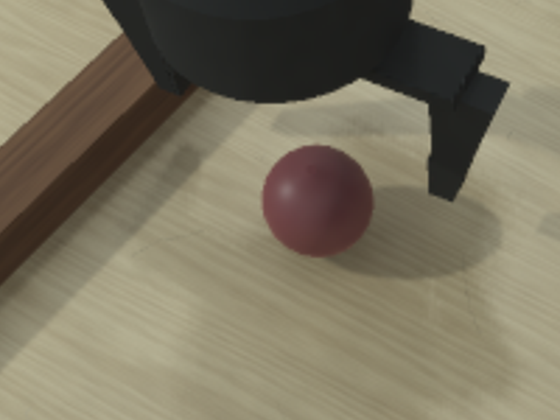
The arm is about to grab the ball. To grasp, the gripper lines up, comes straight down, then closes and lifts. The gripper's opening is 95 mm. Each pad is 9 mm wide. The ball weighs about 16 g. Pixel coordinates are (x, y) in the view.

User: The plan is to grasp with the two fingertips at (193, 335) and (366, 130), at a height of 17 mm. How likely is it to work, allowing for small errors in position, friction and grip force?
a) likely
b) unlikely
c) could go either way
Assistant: a
